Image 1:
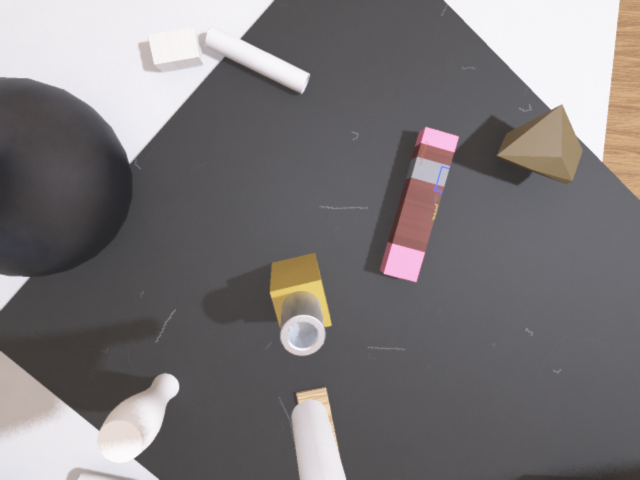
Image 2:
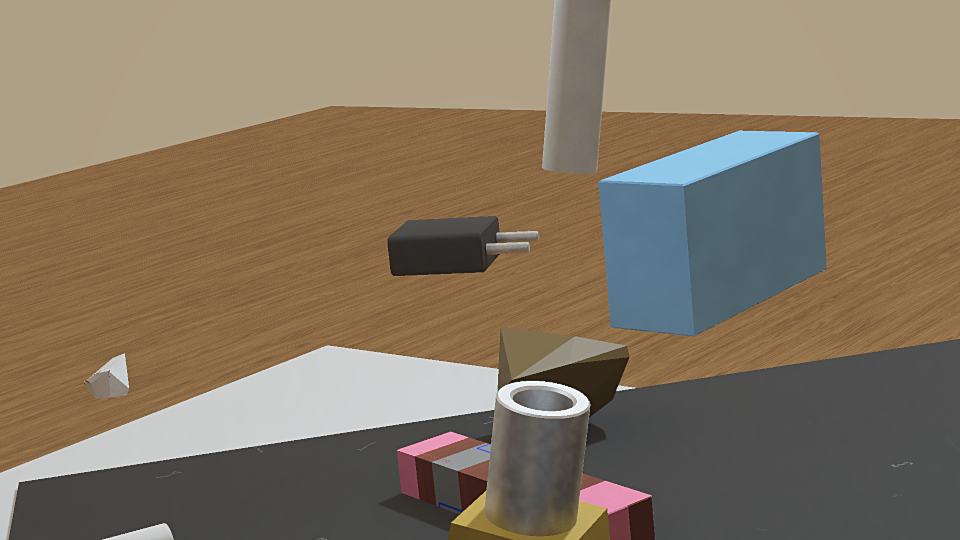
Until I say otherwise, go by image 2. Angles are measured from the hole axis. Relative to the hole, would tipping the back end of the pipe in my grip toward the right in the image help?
Yes

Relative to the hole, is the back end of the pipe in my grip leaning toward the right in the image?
No

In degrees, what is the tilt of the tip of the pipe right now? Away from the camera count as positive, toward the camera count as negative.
-7°

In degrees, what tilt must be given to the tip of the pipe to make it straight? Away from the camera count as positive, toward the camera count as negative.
+7°

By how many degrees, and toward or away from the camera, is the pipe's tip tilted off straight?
7 degrees, toward the camera.
